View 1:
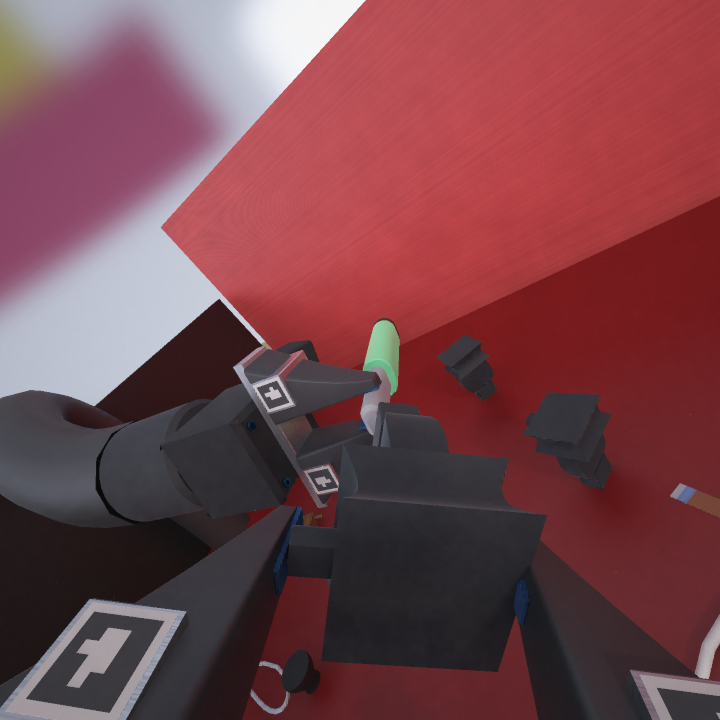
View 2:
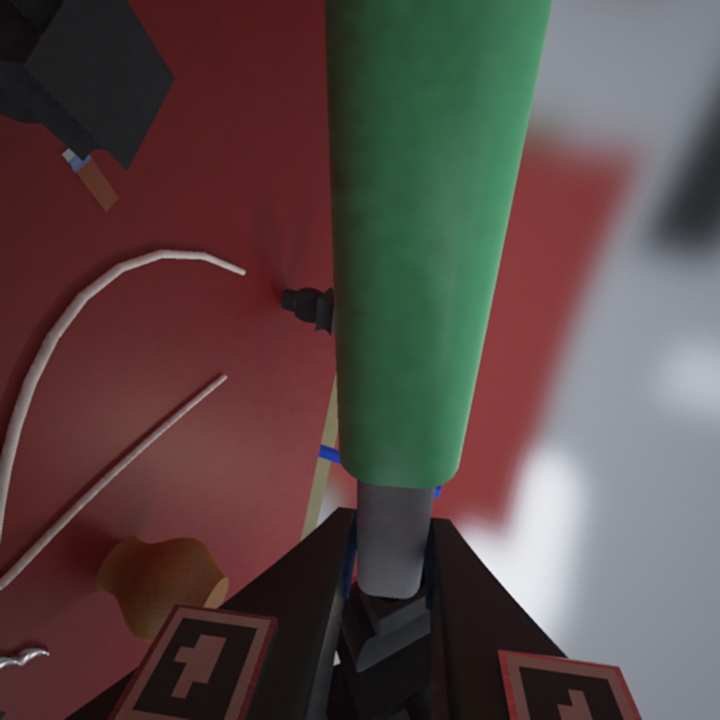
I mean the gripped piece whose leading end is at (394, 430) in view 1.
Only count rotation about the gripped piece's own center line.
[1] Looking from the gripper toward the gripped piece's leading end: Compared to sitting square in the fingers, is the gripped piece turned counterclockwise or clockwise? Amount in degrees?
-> Clockwise, 5.9°
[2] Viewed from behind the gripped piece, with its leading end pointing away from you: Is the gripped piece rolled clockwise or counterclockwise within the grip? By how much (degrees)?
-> Clockwise, 5.9°
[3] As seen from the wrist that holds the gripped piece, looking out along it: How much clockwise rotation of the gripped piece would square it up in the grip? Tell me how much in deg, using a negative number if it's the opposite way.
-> -5.9
